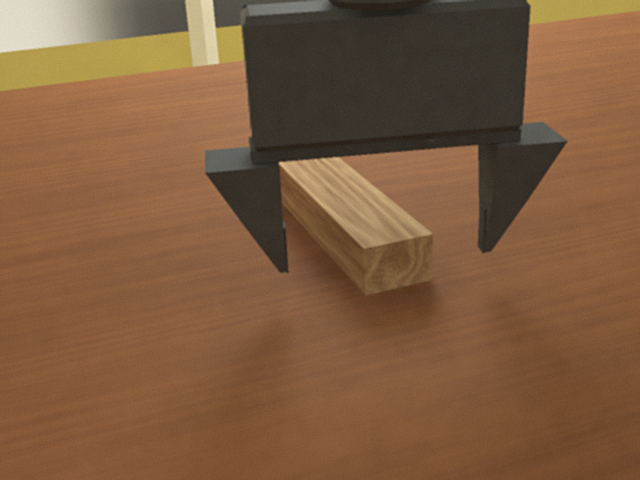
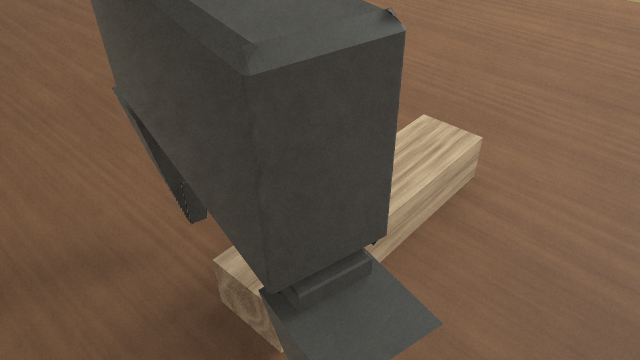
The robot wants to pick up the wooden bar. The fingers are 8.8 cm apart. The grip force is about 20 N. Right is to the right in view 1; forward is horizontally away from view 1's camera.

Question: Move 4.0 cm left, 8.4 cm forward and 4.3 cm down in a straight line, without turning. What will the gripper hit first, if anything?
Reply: The table
